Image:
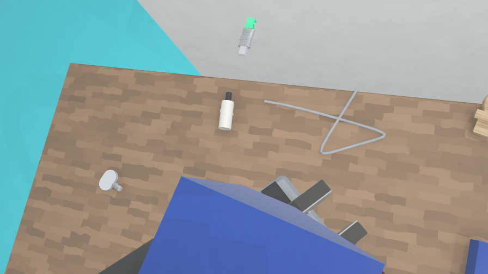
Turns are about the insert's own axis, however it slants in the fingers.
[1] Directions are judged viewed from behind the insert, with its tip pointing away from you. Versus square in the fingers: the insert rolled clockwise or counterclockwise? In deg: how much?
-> Clockwise, 17.7°
